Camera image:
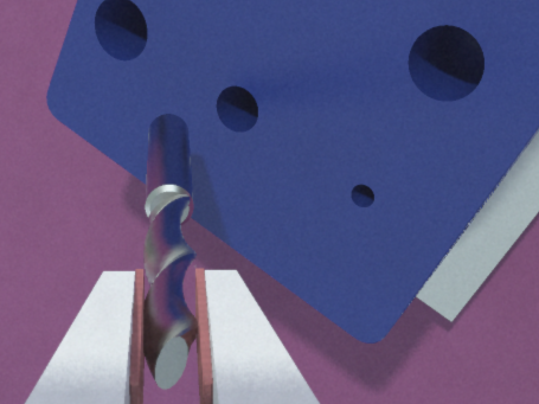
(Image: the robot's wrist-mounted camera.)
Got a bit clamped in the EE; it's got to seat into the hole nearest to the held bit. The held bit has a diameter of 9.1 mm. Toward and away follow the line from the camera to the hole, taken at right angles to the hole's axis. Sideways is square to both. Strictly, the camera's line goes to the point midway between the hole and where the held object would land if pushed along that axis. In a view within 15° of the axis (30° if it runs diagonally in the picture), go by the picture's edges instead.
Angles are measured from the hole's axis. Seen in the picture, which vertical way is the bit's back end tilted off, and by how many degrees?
Down, 18°
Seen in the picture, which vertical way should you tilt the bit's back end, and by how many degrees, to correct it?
Up, 18°
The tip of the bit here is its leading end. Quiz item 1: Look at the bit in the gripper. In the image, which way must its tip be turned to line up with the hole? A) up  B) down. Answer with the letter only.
B
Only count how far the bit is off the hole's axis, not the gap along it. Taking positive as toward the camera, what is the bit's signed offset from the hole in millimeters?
-8 mm
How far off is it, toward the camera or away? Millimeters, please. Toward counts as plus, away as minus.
-8 mm
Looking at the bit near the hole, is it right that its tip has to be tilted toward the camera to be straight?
Yes
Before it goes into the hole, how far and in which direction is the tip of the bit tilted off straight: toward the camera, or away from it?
27° away from the camera
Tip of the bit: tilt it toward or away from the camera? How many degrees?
Toward, 27°
